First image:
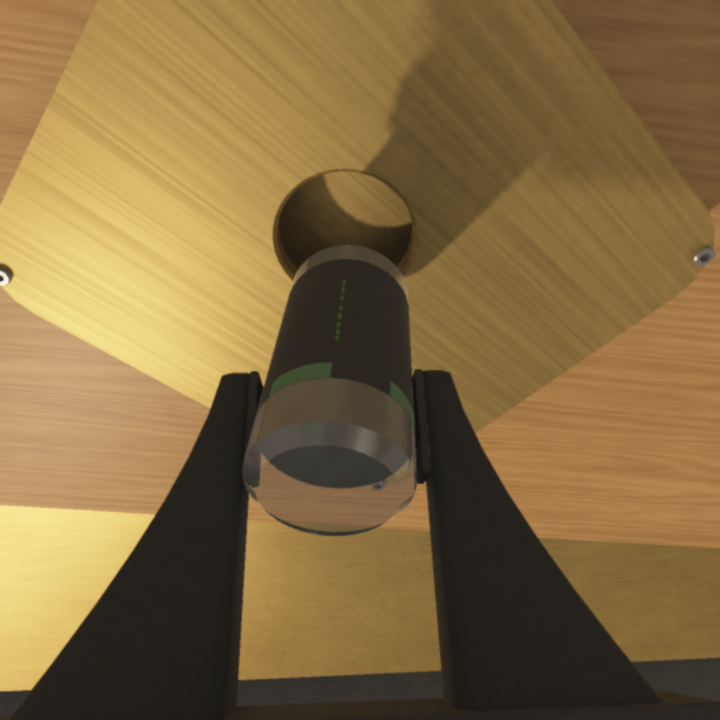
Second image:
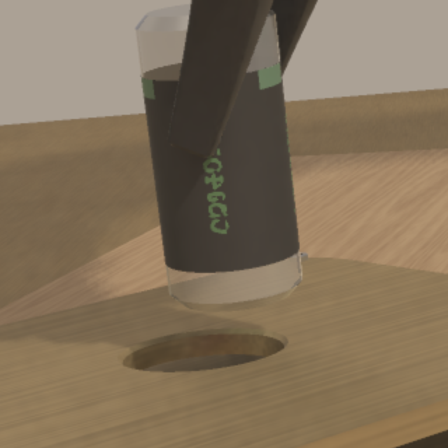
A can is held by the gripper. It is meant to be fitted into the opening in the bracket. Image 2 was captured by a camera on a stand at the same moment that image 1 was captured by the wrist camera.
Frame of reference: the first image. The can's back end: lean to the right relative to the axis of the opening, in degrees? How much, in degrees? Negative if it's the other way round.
-3
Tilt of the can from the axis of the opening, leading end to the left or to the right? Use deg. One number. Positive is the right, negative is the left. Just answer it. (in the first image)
3
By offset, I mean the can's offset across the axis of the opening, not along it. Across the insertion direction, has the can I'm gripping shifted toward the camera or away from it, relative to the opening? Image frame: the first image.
It has shifted away from the camera.
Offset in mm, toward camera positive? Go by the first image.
-6.7 mm
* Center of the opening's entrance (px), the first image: (345, 241)
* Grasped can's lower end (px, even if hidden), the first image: (350, 292)
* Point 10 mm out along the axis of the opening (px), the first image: (344, 265)
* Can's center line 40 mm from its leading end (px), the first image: (333, 444)
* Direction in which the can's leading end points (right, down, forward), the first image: [0.04, -0.63, 0.77]
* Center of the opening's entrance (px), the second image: (202, 349)
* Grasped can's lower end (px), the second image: (237, 295)
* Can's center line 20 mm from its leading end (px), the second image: (223, 180)
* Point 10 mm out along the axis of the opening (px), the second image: (196, 292)
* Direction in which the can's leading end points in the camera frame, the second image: [0.10, 0.94, 0.32]
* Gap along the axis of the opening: 8.9 mm
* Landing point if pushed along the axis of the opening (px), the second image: (242, 346)
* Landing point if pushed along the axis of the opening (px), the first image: (350, 270)
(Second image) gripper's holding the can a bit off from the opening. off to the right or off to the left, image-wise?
to the right
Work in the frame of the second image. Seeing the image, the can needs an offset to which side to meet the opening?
The left
